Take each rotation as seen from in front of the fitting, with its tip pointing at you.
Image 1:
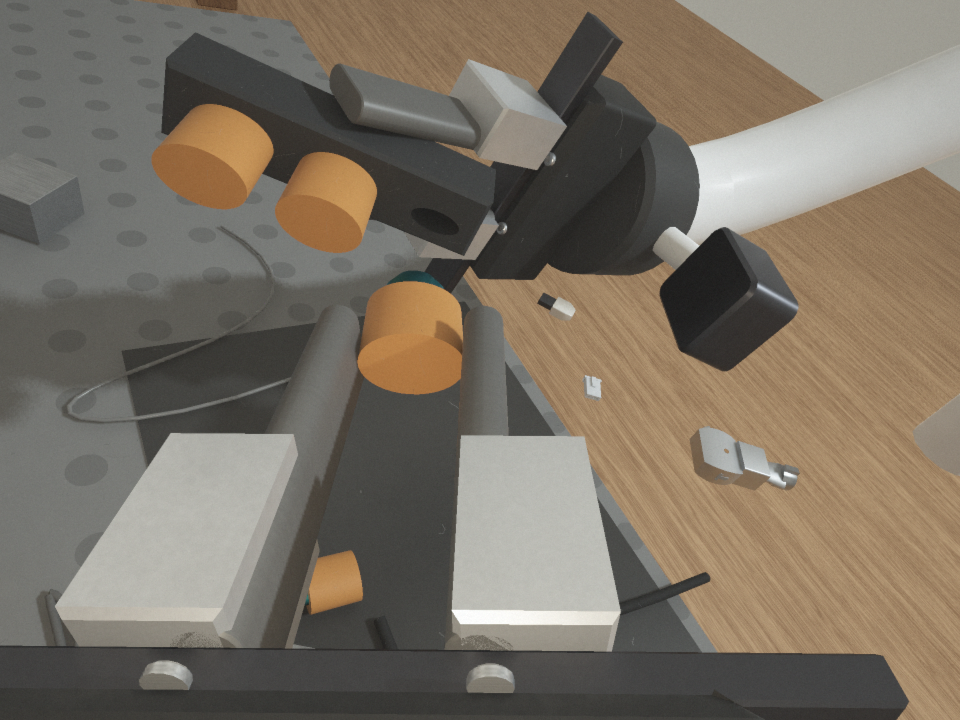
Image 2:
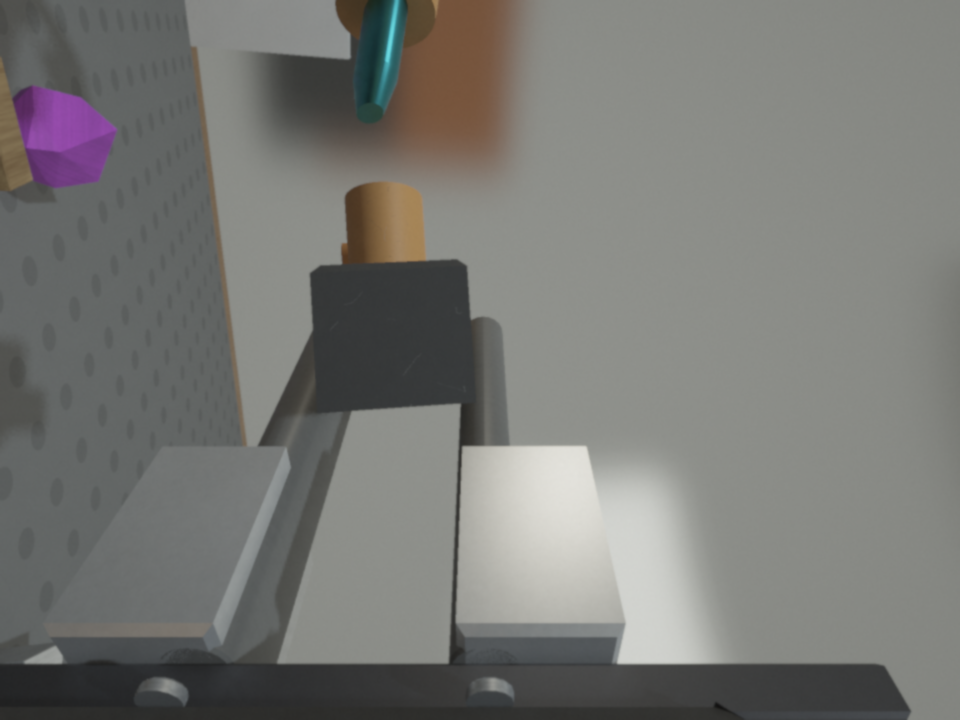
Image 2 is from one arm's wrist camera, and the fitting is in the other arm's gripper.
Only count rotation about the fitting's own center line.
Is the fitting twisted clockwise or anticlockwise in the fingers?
Anticlockwise
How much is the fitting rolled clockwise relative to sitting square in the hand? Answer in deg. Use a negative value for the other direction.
-8
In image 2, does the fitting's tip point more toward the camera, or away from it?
Toward
